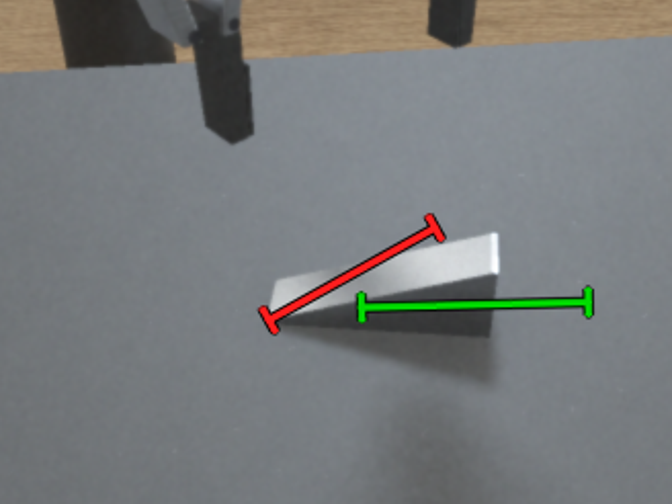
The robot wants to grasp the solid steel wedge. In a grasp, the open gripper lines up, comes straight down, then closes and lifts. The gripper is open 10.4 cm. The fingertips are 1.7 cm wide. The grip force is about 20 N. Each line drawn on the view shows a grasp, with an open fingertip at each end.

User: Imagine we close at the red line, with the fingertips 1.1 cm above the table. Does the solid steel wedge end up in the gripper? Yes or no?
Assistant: No
